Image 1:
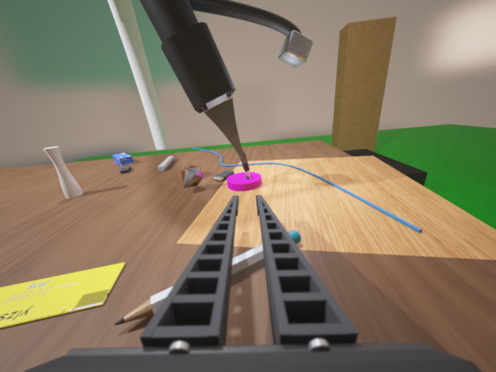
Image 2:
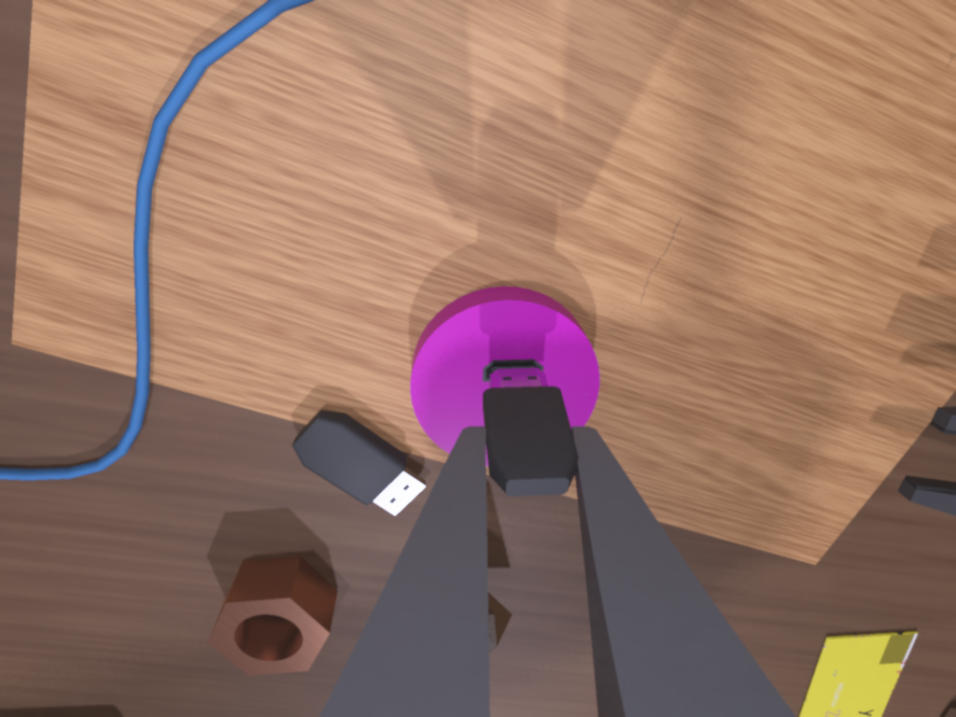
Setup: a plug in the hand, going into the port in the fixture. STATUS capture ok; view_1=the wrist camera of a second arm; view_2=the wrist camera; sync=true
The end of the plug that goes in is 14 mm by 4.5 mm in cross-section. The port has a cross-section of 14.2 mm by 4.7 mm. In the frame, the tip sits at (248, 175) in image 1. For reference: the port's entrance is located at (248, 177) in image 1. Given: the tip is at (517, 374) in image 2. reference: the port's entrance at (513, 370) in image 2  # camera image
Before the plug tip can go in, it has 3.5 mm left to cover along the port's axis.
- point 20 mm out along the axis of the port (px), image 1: (246, 163)
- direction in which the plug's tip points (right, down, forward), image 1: [0.26, 0.88, 0.40]
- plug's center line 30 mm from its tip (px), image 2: (532, 460)
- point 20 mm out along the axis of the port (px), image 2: (523, 410)
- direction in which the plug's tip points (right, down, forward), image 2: [-0.06, -0.59, 0.81]
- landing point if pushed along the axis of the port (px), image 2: (515, 368)
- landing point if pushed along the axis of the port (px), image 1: (248, 177)
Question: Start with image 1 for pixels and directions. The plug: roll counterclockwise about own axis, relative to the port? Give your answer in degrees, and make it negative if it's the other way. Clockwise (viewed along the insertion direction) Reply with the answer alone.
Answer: 0
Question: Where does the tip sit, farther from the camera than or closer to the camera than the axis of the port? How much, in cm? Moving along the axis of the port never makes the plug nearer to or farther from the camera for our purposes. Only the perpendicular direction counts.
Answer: closer, 0.05 cm
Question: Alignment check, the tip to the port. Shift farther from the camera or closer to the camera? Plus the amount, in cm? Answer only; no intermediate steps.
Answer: farther, 0.05 cm
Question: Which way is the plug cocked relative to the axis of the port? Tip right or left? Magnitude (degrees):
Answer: right, 10 degrees
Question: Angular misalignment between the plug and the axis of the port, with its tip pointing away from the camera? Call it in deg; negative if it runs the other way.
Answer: 1
